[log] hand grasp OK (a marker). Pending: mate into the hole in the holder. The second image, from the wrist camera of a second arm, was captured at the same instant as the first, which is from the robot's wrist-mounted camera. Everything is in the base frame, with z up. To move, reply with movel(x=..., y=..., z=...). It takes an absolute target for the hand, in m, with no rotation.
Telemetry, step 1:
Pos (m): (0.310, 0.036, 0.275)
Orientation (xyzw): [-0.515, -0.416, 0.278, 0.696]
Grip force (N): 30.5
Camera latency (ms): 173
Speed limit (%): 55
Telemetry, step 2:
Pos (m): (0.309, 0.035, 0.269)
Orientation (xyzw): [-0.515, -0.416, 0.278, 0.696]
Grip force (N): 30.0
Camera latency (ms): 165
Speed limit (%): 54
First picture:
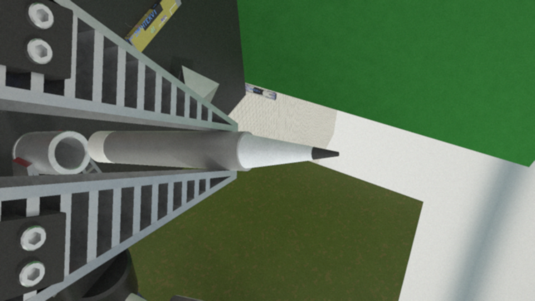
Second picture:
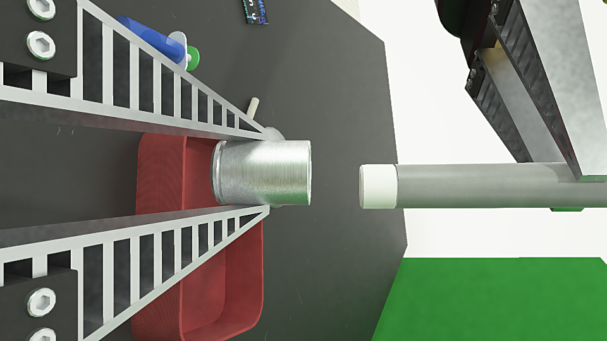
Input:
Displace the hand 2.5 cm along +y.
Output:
movel(x=0.309, y=0.060, z=0.269)
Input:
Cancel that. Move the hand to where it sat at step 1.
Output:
movel(x=0.310, y=0.036, z=0.275)
